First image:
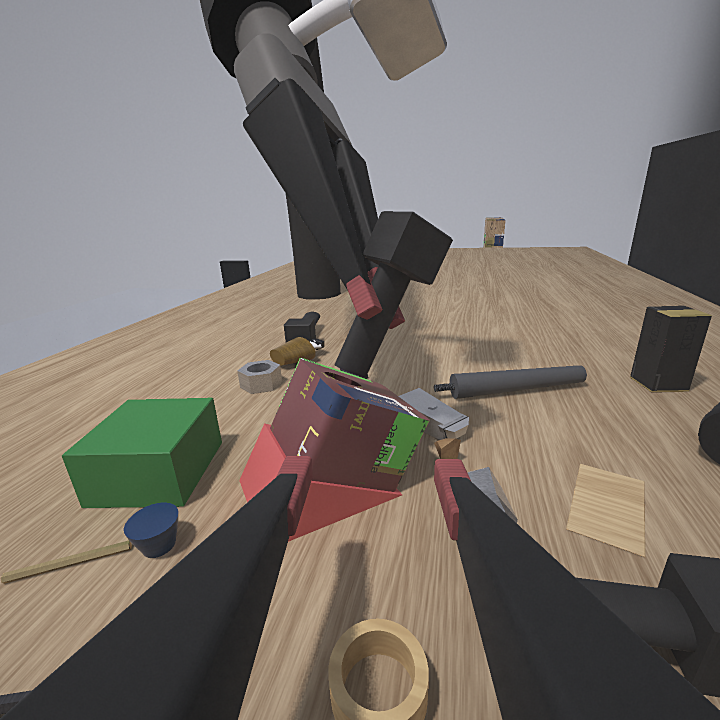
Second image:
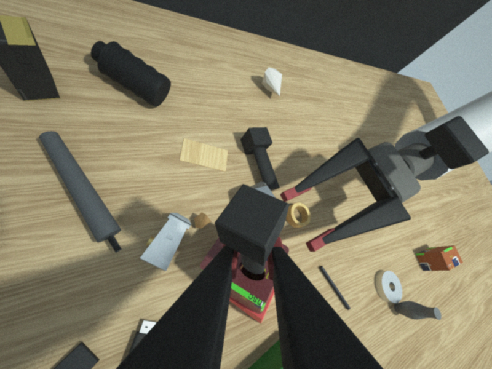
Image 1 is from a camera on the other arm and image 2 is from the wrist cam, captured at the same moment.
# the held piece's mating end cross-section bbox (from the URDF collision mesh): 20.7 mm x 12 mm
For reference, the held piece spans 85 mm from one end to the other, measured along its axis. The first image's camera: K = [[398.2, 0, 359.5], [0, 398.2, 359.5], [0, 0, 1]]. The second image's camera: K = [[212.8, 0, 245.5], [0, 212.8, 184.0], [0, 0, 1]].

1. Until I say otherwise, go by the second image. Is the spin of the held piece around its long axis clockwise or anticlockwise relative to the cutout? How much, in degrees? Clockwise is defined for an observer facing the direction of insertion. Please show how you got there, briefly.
Across its tip, its midline runs from (242, 259) to (263, 271)
Matched to the cutout, that would run from (242, 259) to (263, 271)
So it's rolled about 0°
Answer: 0 deg
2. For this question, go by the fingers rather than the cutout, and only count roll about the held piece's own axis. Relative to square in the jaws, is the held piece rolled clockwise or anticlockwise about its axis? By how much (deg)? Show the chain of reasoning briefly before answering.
Across its tip, its midline runs from (242, 259) to (263, 271)
Square in the fingers, that would run from (240, 264) to (265, 265)
So it's rolled about 28° clockwise
Answer: Clockwise, 28 deg
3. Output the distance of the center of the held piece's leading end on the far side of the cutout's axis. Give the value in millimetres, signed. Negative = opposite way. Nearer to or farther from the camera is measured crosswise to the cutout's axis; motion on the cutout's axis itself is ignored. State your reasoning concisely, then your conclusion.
The second image: tip at (252, 264), cutout at (252, 269)
The first image: tip at (350, 370), cutout at (343, 379)
Let g be the gap along the axis, d the offset away from the second image's camera, and s the offset to the right in the second image
s ≈ 0.4 mm
In the second image it looks 3.8 mm out along the axis: 0.28 g + 0.96 d = 3.8
In the first image it looks 5.8 mm out along the axis: 0.98 g - 0.09 d - 0.16 s = 5.8
Solving: g = 6.2 mm, d = 2.2 mm
Answer: 2.2
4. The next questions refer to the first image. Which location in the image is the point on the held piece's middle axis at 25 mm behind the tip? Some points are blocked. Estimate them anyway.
(369, 328)
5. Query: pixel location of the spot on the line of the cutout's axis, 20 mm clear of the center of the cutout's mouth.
(358, 346)
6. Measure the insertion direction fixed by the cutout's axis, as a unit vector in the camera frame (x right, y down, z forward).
[-0.41, 0.90, 0.12]
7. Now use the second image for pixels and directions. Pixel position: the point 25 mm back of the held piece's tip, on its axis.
(252, 253)
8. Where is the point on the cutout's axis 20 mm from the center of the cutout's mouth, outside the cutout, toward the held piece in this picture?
(252, 262)
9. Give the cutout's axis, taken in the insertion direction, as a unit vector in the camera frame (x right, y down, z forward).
[0.02, 0.62, 0.78]
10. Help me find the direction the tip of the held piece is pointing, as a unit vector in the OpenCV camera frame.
[0.02, 0.62, 0.78]
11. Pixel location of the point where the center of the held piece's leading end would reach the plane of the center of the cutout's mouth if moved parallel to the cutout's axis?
(252, 267)
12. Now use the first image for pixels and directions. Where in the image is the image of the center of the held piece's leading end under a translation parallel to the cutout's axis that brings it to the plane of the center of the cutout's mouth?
(345, 381)
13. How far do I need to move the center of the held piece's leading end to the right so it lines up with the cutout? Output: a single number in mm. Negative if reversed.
-1.7
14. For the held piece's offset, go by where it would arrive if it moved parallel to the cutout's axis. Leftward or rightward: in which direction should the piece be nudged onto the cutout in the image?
Leftward
